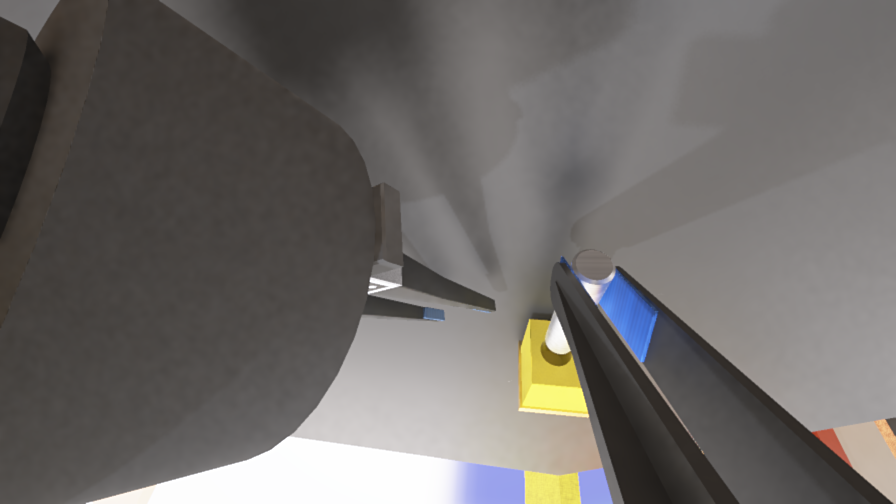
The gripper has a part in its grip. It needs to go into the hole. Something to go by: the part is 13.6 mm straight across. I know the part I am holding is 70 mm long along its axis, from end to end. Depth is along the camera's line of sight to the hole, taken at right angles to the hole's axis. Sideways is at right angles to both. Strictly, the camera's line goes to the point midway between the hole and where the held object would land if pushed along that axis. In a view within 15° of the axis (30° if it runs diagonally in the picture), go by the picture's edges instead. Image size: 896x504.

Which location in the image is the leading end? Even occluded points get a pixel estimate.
(559, 340)
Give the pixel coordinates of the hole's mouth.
(556, 351)
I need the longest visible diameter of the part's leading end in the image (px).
25 px
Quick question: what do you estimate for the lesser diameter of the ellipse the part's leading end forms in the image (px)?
22 px
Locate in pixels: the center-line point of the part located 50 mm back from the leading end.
(580, 293)
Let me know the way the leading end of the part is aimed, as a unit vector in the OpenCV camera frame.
[0.09, 0.56, 0.83]
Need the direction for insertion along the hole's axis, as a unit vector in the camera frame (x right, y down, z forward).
[0.03, 0.61, 0.79]
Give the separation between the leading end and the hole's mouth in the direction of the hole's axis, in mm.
15 mm
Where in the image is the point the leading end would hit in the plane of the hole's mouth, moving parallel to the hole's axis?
(553, 352)
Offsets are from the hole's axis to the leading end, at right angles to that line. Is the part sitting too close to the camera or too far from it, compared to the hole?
Too close
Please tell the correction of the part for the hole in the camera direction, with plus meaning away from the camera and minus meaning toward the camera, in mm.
+2 mm
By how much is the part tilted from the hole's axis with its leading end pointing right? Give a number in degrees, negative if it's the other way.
1
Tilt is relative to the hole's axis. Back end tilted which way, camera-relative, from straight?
Toward the camera.
